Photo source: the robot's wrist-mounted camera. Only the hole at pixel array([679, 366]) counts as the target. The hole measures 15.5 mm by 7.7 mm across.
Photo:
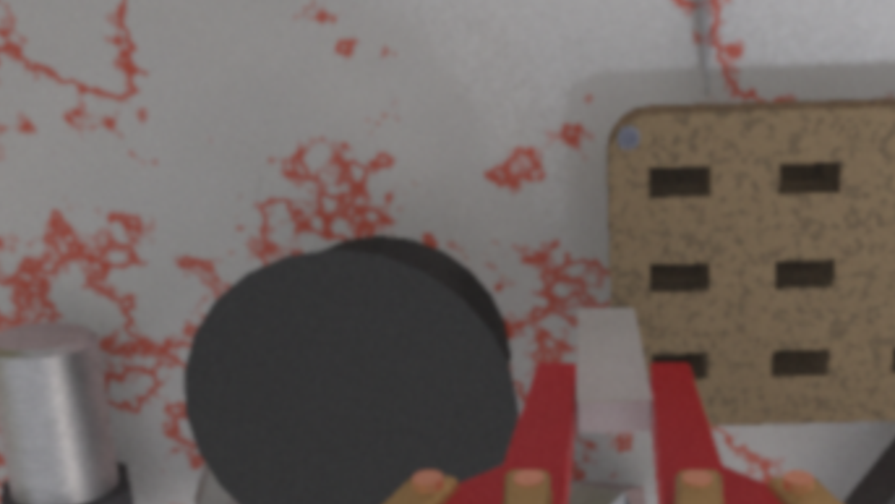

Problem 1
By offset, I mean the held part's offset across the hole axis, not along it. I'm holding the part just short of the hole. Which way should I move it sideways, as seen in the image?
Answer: Right.

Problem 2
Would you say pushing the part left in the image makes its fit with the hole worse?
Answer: Yes

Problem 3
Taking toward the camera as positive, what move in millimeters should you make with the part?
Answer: -15.6 mm

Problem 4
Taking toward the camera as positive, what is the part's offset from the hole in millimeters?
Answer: 15.6 mm

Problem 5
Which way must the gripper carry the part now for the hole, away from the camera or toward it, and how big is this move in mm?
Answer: Away from the camera, 15.6 mm.
